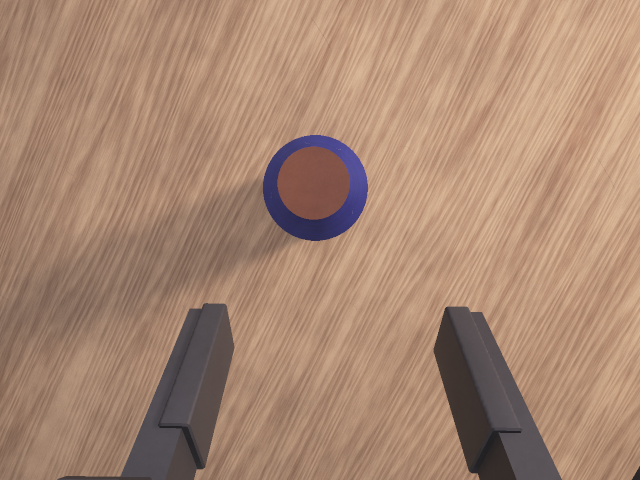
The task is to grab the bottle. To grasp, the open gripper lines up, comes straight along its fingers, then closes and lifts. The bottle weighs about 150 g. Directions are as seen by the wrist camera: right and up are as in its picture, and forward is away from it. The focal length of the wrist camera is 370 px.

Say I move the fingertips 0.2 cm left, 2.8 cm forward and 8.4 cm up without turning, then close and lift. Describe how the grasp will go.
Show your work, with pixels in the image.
Open fingertips: [241, 122] and [413, 124]
Their height above the table: 10.3 cm
Way in: clear.
The fingers overlap it by 3.3 cm from their tips.
Width at the pads: 2.7 cm
Once gripped, the pads press on it about 10° from head-on.
Weight: about 150 g
Center of mass: [316, 191]
The pads can hold that.
Answer: It's held firmly, and lifts cleanly.
